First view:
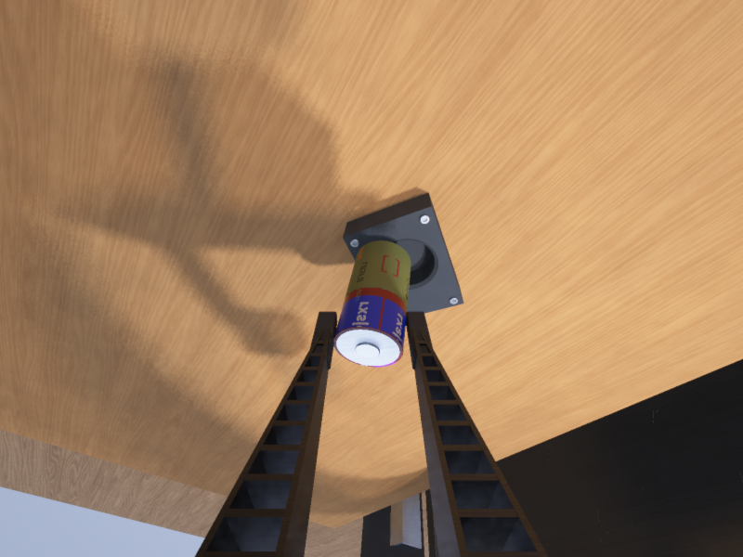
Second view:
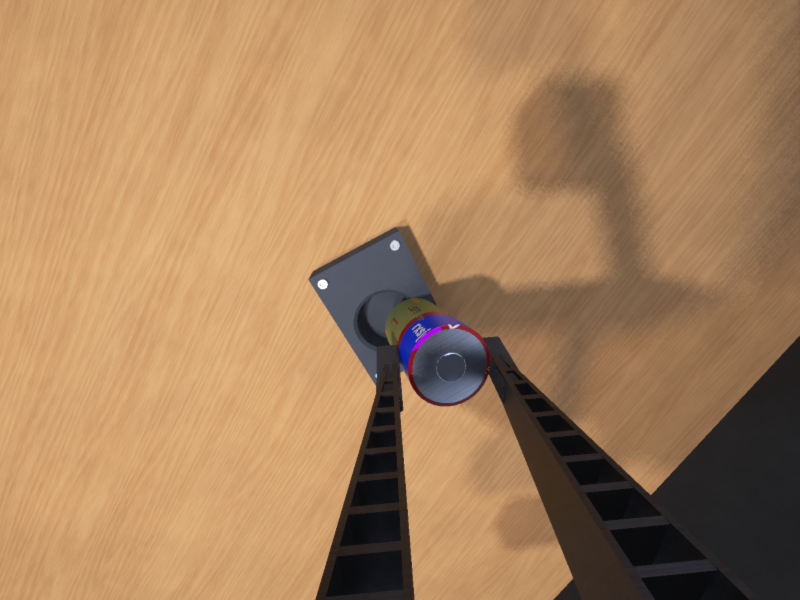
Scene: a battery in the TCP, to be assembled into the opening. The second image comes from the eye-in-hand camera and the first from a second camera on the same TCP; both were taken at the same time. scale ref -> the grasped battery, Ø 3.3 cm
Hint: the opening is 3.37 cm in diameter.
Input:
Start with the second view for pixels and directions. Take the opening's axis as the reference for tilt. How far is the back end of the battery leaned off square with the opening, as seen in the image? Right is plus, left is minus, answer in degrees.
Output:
6°
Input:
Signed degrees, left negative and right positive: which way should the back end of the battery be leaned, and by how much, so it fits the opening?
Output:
-6°
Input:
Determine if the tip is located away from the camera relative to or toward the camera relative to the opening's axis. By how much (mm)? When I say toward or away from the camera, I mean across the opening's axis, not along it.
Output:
away, 6.7 mm
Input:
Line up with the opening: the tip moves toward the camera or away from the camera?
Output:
toward
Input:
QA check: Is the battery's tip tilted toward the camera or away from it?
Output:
The tip is tilted 7° away from the camera.
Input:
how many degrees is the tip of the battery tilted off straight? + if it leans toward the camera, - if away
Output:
-7°
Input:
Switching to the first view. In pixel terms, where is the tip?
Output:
[383, 262]
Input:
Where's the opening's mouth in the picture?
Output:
[407, 265]
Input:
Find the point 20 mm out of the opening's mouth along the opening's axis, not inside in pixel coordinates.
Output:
[407, 286]
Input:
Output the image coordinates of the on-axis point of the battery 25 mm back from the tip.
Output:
[377, 292]
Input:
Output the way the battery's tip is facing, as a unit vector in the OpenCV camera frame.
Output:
[0.15, -0.70, 0.70]
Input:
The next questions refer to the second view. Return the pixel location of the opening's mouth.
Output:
[387, 322]
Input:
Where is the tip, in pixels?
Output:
[414, 327]
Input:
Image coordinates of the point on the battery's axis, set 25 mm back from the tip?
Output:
[426, 340]
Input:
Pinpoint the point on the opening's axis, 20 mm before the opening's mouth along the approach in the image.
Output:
[391, 337]
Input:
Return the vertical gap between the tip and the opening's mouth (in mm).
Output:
2.5 mm
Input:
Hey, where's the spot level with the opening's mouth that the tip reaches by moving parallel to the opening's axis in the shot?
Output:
[414, 325]
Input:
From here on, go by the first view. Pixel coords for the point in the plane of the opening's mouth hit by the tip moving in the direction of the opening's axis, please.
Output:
[383, 259]
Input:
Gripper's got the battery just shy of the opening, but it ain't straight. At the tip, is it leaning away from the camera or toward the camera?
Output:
Toward
